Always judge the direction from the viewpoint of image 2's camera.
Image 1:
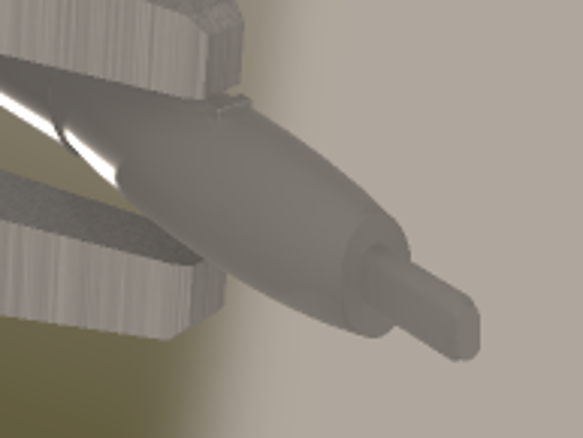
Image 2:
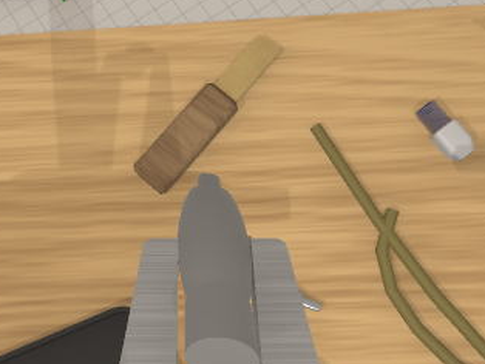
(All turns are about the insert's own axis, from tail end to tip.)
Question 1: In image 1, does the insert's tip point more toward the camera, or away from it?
toward

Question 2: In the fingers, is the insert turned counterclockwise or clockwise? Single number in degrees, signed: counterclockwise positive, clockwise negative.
-10
